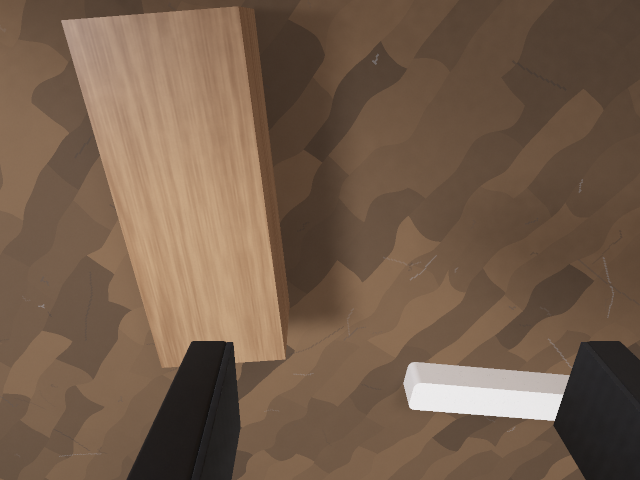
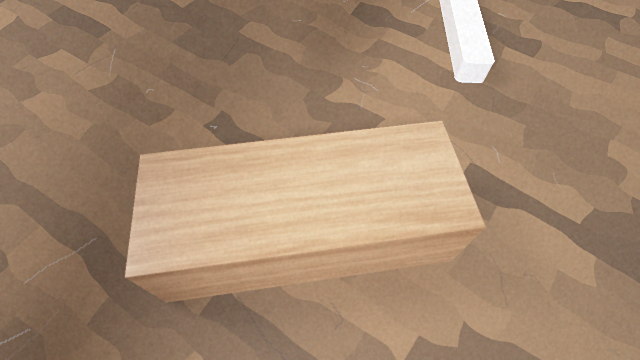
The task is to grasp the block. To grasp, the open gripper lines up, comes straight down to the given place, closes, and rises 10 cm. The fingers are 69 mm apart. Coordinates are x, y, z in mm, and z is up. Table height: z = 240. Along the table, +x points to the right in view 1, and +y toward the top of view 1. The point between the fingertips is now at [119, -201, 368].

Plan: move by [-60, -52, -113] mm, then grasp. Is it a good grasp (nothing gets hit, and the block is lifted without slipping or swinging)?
Yes.

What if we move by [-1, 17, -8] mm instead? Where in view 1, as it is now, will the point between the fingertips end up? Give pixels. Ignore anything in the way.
[399, 294]

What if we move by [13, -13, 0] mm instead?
[458, 427]
